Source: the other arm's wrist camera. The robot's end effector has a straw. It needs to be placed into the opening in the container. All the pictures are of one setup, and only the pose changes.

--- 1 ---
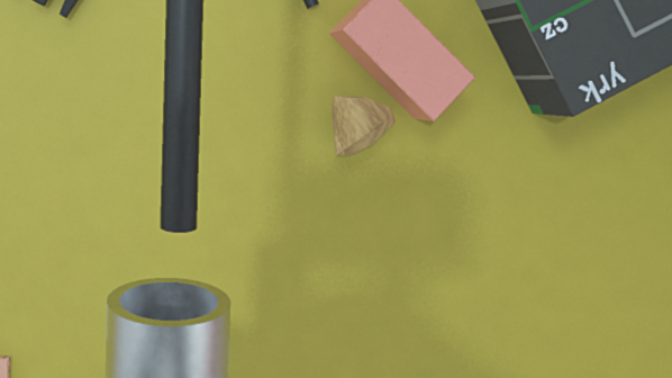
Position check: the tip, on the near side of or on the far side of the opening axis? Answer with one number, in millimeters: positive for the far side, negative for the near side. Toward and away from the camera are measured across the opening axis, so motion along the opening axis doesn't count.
-1.1
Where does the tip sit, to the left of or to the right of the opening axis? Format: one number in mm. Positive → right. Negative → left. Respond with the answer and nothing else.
1.0

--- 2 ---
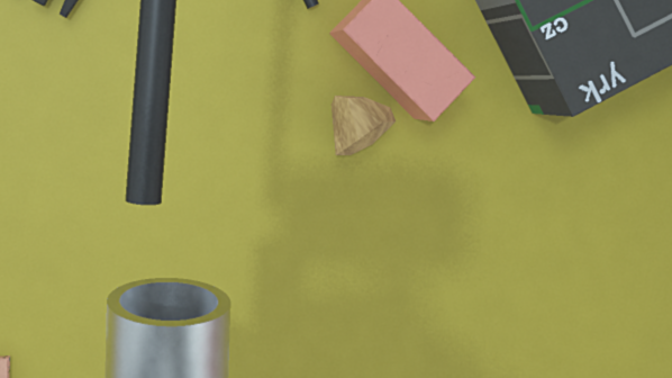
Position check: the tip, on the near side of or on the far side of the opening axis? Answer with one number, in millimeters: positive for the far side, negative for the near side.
1.0
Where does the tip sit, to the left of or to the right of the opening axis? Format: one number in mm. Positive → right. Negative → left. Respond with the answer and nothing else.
-4.0

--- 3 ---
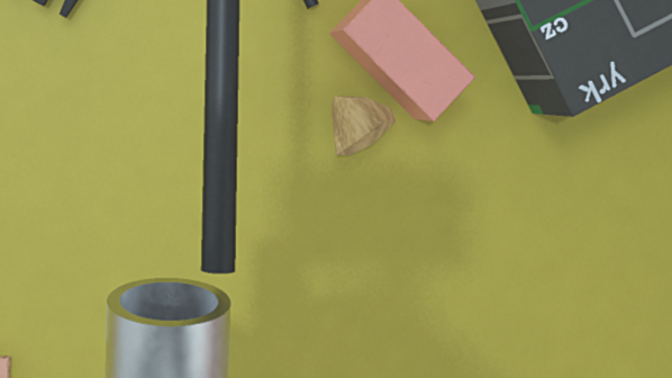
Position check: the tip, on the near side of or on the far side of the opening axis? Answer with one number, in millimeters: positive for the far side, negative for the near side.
5.6
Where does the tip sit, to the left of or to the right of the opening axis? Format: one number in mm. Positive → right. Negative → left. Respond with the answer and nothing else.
7.0

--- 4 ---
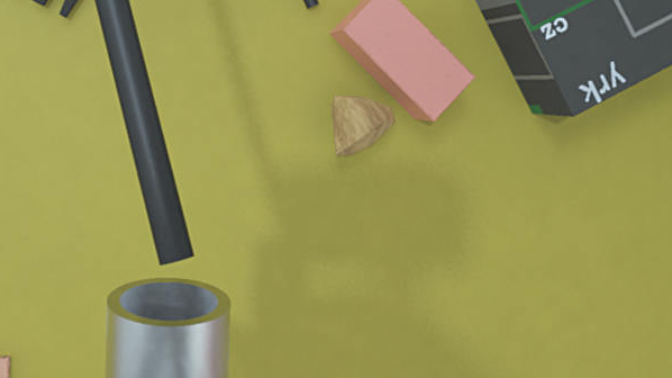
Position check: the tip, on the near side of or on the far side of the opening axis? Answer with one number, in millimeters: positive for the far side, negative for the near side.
1.3
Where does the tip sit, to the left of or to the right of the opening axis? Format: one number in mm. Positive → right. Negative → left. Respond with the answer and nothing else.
1.0

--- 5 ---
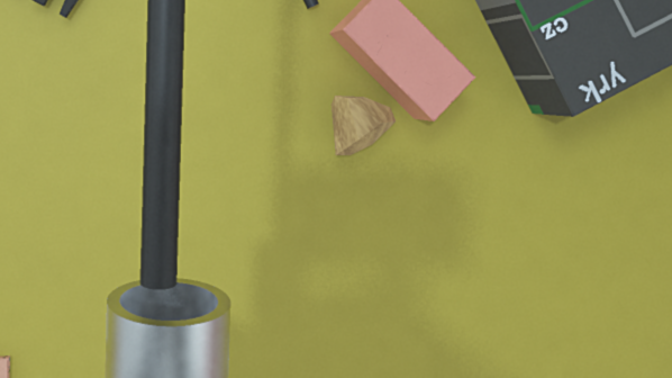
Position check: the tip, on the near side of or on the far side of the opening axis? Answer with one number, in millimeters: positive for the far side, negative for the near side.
-1.6
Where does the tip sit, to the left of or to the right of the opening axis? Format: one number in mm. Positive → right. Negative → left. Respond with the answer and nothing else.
-1.5

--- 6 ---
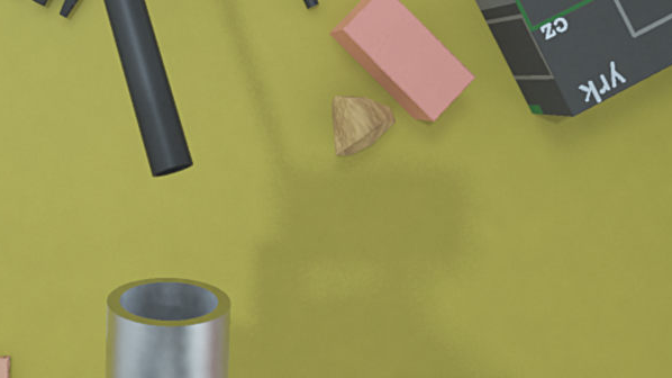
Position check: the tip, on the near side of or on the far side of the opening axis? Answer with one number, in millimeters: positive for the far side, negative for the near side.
-14.8

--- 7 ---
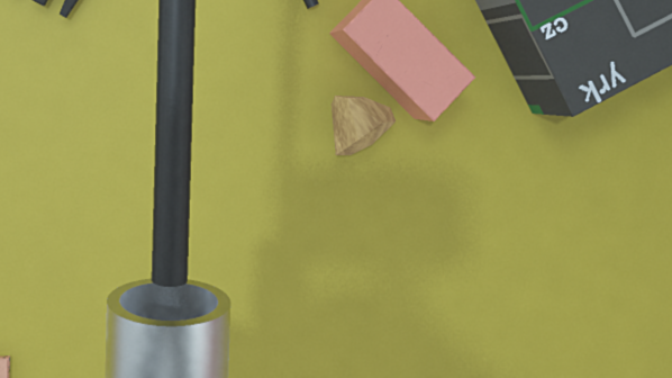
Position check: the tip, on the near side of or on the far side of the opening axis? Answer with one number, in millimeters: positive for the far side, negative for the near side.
0.0
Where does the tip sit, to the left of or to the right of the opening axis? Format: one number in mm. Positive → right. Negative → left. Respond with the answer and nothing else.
0.0
